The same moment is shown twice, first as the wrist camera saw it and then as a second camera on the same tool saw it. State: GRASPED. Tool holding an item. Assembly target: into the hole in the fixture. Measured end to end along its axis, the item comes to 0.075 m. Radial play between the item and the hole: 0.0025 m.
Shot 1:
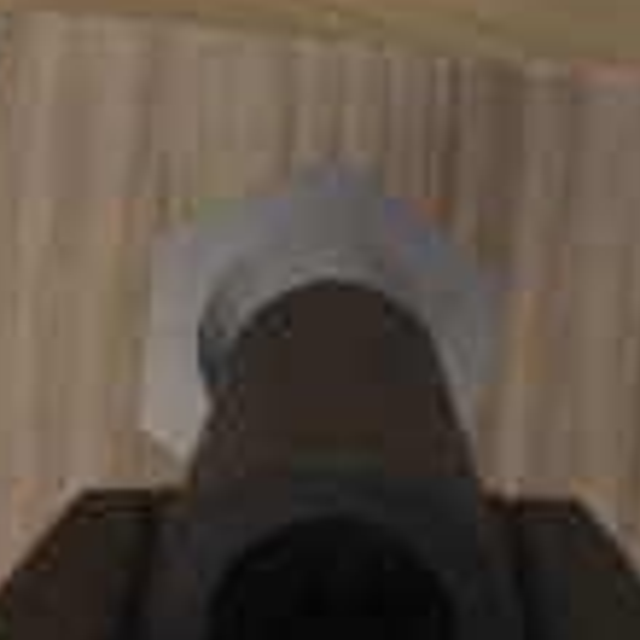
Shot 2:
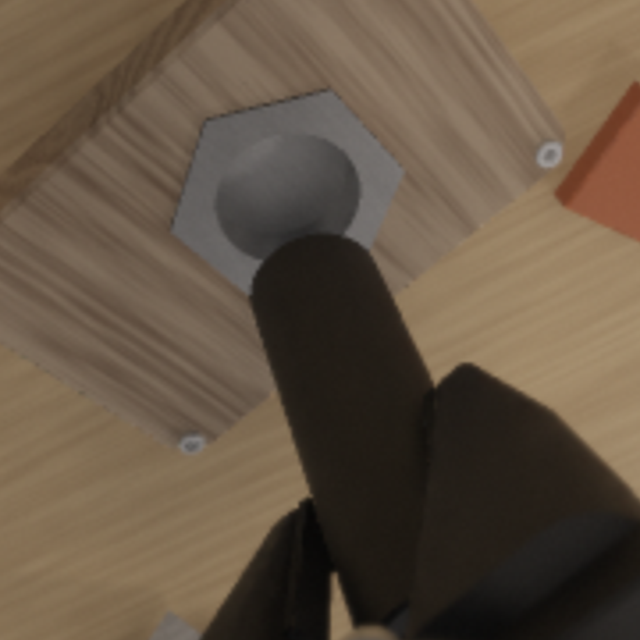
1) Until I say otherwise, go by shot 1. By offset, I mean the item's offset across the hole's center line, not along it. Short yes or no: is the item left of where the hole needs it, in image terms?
No

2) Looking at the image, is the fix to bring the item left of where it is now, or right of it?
The fix is to bring it left.

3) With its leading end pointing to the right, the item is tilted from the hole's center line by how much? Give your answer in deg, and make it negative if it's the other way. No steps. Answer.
0

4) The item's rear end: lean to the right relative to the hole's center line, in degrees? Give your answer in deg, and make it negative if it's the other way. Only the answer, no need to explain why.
0

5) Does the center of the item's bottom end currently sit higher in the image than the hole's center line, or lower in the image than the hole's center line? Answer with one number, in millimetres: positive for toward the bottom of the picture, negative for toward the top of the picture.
-0.5
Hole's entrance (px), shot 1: (315, 349)
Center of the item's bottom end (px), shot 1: (333, 390)
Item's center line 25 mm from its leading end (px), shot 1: (332, 447)
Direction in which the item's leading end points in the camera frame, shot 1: [-0.01, -0.16, 0.99]
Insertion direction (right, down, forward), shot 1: [-0.01, -0.15, 0.99]
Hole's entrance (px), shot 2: (289, 200)
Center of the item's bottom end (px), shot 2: (315, 290)
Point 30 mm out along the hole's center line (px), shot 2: (327, 291)
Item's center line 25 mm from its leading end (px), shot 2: (352, 382)
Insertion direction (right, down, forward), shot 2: [-0.29, -0.65, 0.70]
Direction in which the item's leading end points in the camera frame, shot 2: [-0.28, -0.65, 0.71]
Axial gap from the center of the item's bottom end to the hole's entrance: 26.6 mm
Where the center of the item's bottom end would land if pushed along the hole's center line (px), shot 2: (283, 210)
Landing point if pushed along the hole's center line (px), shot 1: (334, 345)

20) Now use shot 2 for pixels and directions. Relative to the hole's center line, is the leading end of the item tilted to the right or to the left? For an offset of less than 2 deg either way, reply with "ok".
ok
